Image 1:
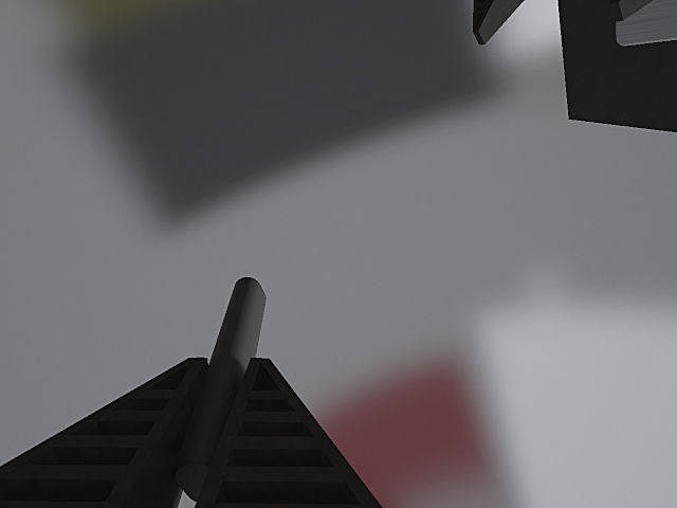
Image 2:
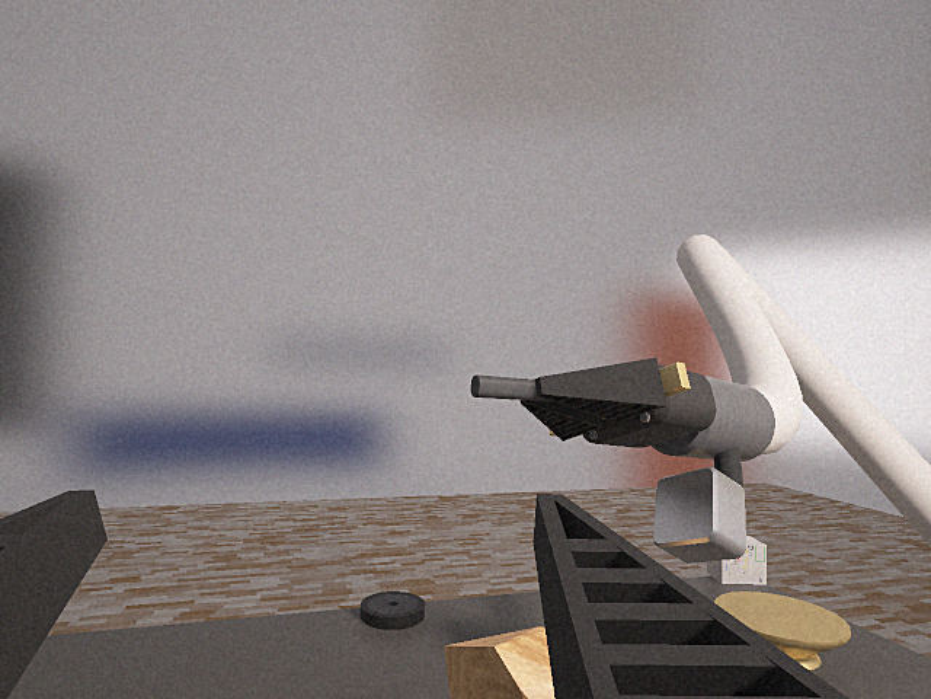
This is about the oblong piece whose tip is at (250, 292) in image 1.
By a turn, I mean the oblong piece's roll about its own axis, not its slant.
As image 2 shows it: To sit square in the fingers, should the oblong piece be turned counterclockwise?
Yes
